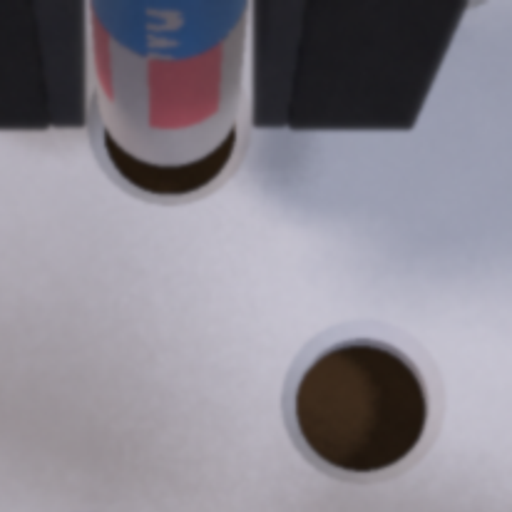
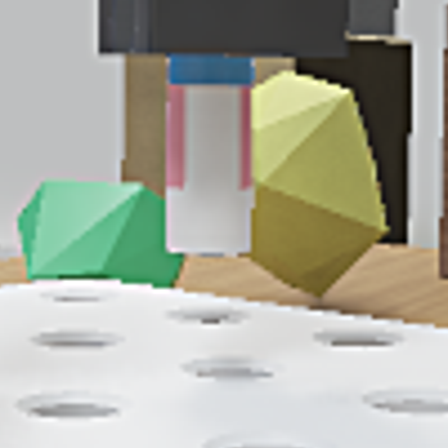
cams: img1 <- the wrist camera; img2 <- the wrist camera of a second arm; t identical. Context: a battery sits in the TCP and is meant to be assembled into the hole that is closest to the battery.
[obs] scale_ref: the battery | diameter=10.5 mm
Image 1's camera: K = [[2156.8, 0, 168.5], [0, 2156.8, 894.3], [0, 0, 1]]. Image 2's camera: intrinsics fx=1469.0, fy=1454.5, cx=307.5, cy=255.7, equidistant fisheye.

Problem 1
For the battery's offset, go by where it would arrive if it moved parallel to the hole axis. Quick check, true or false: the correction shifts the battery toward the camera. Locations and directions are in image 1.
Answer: False
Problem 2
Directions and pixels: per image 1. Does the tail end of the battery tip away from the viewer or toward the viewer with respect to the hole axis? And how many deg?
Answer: 0 degrees
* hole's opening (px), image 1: x=169, y=123
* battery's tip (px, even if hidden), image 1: x=169, y=96
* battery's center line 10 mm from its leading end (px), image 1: x=169, y=43
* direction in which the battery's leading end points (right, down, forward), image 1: [0.00, 0.00, 1.00]
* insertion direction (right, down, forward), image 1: [0.00, 0.00, 1.00]
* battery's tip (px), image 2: x=208, y=251
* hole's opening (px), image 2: x=232, y=367
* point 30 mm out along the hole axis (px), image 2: x=236, y=127
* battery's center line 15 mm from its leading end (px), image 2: x=209, y=129
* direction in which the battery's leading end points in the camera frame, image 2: [-0.02, 0.99, 0.13]
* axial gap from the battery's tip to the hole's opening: 1.5 cm
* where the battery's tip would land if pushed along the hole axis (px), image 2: x=207, y=368
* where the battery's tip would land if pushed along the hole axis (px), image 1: x=169, y=164
